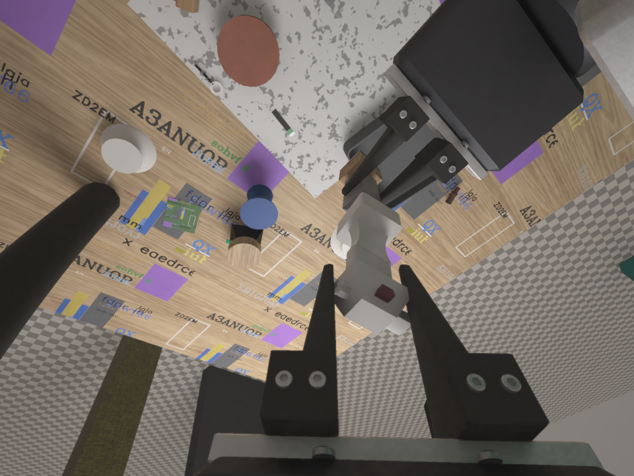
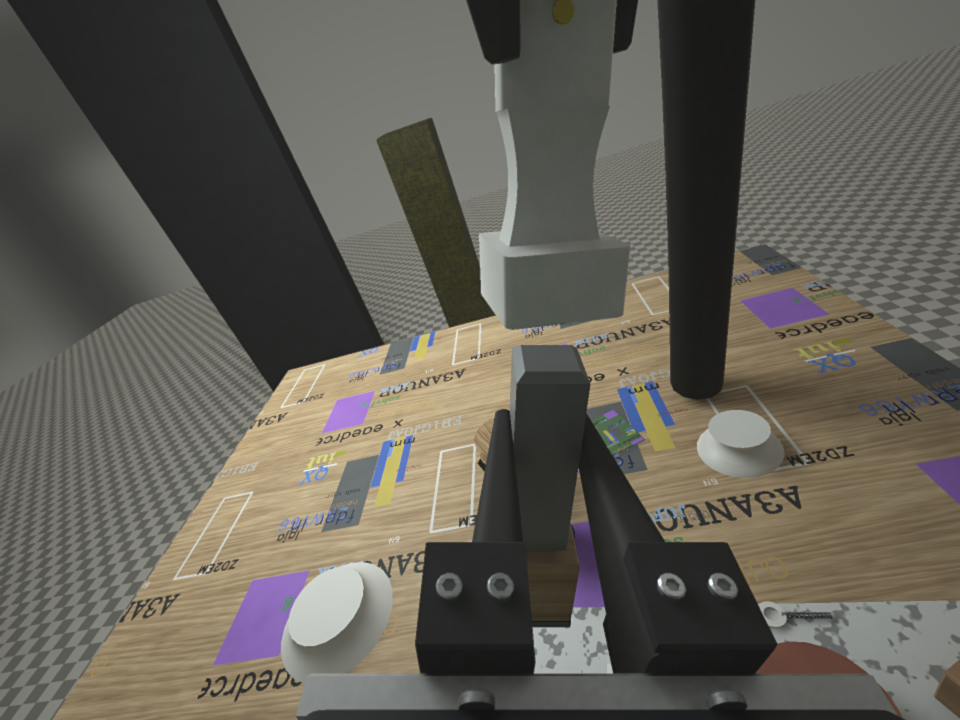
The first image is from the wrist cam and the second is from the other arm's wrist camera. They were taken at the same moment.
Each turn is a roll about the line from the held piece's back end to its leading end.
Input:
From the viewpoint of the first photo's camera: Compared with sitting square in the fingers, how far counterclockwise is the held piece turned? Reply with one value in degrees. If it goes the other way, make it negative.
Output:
-31.2
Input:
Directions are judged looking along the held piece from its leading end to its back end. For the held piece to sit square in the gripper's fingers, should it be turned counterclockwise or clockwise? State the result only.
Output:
Clockwise
